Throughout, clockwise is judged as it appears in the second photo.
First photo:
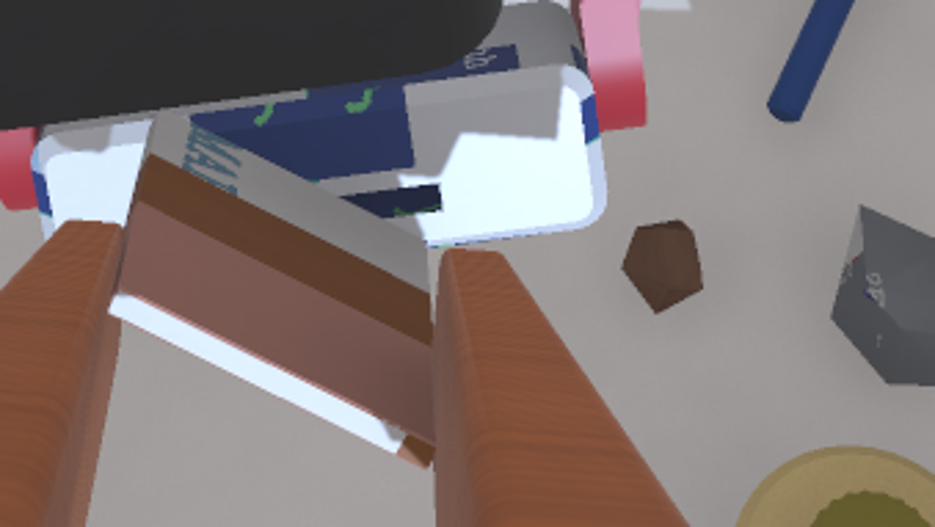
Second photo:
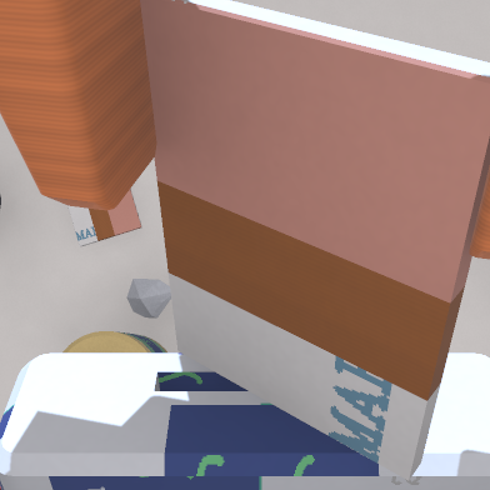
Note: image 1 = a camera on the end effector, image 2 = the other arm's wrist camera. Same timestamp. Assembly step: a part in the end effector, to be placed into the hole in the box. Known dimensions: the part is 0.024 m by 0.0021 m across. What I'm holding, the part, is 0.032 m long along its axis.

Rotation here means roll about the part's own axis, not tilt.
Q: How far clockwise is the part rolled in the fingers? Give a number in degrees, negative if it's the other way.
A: 24
